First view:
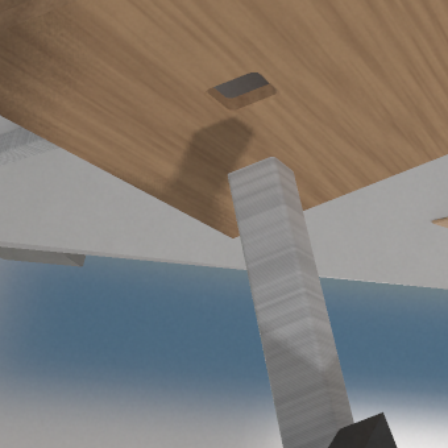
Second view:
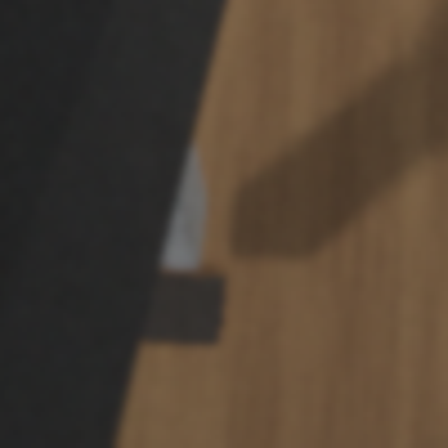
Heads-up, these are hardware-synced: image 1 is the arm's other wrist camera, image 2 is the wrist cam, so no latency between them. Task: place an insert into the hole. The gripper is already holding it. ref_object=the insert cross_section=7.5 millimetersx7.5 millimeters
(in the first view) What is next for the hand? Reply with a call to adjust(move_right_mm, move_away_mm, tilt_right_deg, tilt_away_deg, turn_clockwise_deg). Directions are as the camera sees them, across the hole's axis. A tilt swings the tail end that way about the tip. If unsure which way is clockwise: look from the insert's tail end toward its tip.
adjust(0.0, -0.2, 0, 0, 0)

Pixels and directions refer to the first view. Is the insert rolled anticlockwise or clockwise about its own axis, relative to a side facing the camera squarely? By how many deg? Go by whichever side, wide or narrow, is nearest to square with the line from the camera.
Anticlockwise, 21 degrees

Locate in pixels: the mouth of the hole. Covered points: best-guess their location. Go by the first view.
(243, 93)

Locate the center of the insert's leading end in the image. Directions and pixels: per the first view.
(261, 173)

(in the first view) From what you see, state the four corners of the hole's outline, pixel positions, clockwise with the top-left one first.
(204, 92), (255, 72), (279, 95), (231, 114)

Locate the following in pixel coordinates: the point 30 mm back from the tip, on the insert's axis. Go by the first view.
(304, 368)

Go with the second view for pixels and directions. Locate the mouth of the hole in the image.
(176, 300)

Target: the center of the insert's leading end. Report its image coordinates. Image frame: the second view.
(158, 228)

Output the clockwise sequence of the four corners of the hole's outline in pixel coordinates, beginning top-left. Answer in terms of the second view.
(134, 257), (228, 264), (220, 344), (123, 337)

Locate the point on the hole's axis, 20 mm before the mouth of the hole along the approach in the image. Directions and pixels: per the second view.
(148, 197)

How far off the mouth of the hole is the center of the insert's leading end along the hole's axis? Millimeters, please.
14.1 mm

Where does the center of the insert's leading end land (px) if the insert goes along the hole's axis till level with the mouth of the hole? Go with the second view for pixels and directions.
(177, 298)

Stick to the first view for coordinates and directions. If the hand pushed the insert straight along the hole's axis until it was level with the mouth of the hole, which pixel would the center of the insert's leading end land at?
(243, 94)
